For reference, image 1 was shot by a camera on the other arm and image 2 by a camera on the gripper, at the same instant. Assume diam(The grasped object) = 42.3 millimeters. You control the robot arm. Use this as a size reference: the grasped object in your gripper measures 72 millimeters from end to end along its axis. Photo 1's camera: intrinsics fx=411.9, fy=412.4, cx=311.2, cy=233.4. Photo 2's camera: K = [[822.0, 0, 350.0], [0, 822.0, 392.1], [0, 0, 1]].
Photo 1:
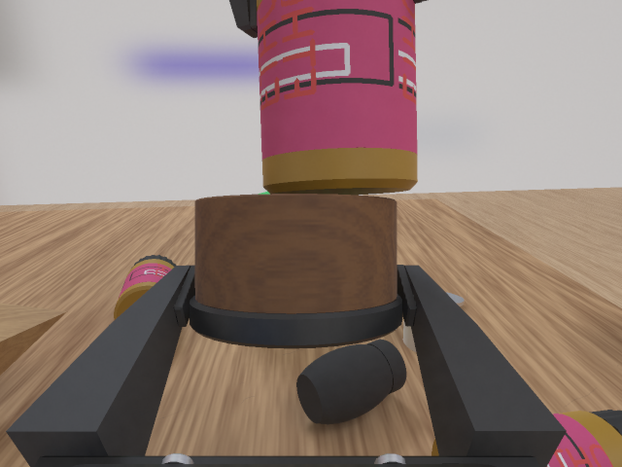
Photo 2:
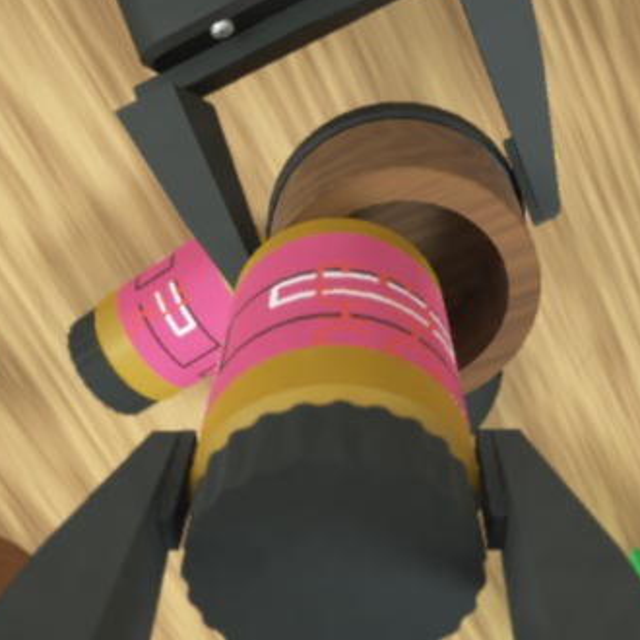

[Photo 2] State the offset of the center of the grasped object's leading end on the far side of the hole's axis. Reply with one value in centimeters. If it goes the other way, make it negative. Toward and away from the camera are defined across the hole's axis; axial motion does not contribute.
+0.07
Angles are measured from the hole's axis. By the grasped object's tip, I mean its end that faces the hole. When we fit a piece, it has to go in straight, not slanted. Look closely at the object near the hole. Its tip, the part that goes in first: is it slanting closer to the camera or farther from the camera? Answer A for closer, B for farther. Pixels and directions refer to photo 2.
B
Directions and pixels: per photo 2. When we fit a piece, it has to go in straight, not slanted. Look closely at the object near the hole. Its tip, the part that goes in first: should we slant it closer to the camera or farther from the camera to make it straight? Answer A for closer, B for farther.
A
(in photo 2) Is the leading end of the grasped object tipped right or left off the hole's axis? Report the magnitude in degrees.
Left, 1°
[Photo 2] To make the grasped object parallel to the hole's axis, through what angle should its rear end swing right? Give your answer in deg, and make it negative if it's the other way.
-1
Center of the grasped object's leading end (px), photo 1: [339, 192]
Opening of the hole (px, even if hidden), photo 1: [296, 201]
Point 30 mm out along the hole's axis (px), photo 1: [296, 97]
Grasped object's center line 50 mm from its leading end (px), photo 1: [334, 8]
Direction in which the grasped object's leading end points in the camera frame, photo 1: [0.03, 1.00, 0.05]
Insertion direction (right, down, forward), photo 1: [0.00, 1.00, 0.01]
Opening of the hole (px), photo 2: [401, 301]
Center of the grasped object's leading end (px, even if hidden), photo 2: [337, 312]
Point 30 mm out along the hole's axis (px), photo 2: [408, 389]
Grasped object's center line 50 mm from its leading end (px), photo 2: [335, 471]
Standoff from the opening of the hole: 0.23 cm
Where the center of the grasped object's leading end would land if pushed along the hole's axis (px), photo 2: [338, 306]
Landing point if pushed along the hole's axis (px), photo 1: [339, 200]
